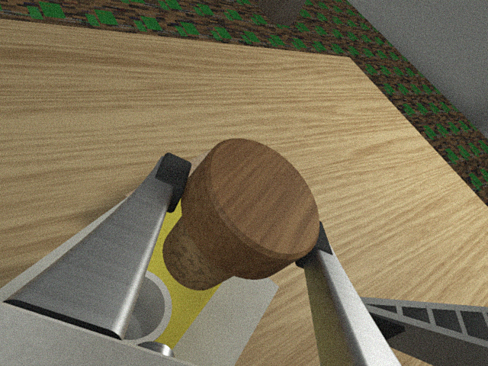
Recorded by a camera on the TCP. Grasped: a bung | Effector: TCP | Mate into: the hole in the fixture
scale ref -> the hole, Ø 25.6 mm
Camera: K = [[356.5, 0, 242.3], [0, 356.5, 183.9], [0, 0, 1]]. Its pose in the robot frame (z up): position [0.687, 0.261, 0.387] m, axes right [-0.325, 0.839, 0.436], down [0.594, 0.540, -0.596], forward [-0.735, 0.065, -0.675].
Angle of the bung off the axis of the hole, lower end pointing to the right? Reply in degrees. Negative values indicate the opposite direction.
-8
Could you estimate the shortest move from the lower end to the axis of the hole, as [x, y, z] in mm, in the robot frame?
[6.0, -8.8, 0.0]
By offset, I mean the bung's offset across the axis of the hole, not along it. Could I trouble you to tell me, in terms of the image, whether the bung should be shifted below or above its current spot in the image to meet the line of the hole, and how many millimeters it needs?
Below, 2.4 mm
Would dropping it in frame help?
Yes
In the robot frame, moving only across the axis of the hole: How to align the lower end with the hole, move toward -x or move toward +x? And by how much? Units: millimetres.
6.0 mm +x
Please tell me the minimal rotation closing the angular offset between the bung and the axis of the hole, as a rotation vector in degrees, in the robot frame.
[8, 2, 0]
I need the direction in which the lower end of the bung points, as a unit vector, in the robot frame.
[0.03, -0.13, -0.99]
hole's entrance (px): (132, 305)
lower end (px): (195, 256)
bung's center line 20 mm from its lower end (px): (228, 227)
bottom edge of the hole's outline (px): (125, 339)
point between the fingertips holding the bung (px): (242, 198)
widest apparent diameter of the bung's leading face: 70 px
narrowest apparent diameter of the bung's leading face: 57 px
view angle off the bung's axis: 37°
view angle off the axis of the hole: 23°
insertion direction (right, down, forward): [-0.44, 0.60, 0.67]
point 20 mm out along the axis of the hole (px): (145, 283)
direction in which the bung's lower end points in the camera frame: [-0.55, 0.54, 0.64]
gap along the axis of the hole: 41.3 mm
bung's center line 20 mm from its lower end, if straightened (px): (219, 223)
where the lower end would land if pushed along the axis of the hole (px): (159, 303)
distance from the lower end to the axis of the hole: 10.6 mm
